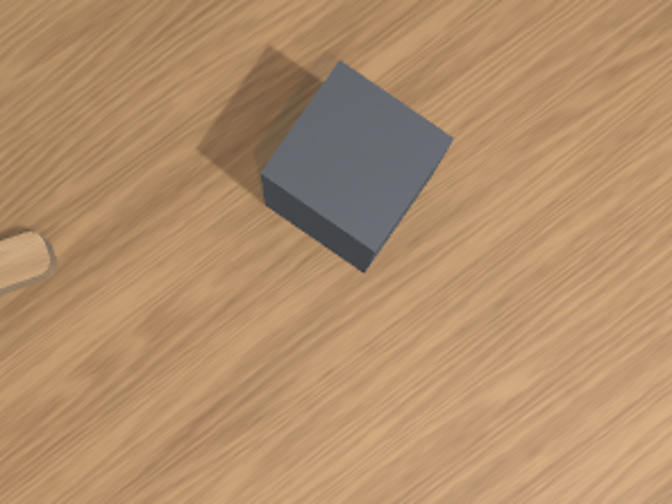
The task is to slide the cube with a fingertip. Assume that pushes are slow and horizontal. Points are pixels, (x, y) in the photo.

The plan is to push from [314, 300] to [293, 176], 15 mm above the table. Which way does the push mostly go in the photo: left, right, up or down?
up

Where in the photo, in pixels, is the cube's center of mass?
[352, 174]

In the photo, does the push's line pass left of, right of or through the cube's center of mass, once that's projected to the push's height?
Left of it

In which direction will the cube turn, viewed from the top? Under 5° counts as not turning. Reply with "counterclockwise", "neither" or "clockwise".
clockwise
